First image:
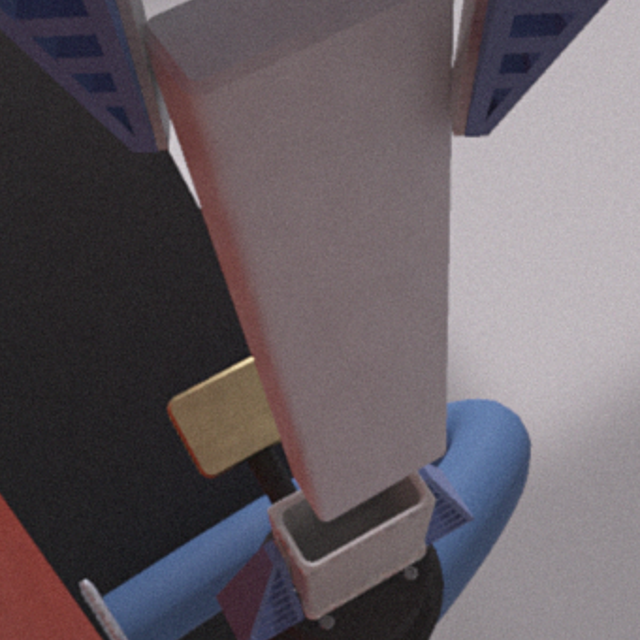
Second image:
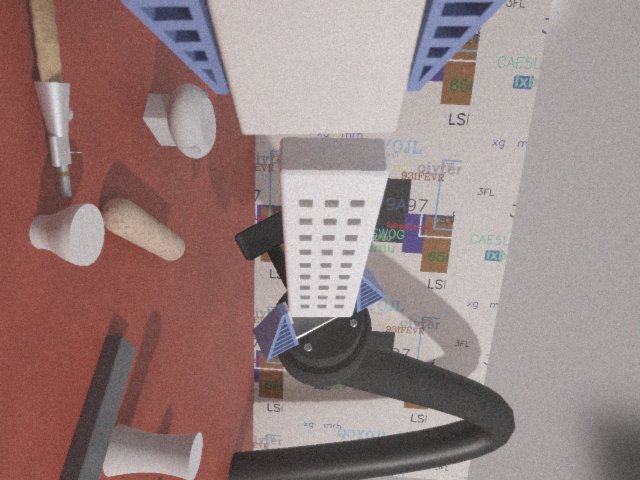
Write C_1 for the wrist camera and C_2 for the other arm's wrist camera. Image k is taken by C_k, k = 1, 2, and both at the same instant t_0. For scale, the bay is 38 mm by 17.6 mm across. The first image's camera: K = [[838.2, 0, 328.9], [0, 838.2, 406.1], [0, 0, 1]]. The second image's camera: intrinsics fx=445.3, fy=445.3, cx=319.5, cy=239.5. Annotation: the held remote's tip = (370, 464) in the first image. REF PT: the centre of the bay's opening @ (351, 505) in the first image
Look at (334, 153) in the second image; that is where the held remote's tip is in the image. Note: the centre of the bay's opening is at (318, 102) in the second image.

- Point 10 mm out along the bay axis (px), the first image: (351, 493)
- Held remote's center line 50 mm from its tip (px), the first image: (353, 356)
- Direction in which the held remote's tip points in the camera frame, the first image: [0.11, 0.50, 0.86]
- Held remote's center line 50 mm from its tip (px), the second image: (327, 231)
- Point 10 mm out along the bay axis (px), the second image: (318, 124)
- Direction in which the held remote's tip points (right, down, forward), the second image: [0.03, -0.52, -0.86]
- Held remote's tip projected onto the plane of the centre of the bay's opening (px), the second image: (336, 101)
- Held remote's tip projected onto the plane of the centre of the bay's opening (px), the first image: (367, 497)
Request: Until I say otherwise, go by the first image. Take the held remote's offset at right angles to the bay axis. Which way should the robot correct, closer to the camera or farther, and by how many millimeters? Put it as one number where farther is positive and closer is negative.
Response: -2.6 mm
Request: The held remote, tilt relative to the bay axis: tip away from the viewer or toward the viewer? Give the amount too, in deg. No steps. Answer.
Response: Toward, 4 degrees
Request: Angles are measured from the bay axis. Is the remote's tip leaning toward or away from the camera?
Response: It's leaning toward the camera.
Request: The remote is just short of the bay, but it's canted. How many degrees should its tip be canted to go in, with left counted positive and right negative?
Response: +6°
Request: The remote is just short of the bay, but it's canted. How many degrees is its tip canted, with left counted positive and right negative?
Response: -6°
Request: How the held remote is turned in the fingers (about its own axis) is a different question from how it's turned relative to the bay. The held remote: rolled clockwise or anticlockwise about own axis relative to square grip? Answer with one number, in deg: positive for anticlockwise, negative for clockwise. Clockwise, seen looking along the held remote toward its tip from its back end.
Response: 27
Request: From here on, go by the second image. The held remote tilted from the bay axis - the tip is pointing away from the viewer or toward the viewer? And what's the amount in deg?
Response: Away, 7 degrees
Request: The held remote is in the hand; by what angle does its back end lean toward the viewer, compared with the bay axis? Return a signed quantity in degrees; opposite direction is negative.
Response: 7
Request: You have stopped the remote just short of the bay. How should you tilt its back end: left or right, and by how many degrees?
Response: Right, 2°
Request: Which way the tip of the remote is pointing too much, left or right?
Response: It points too much to the right.
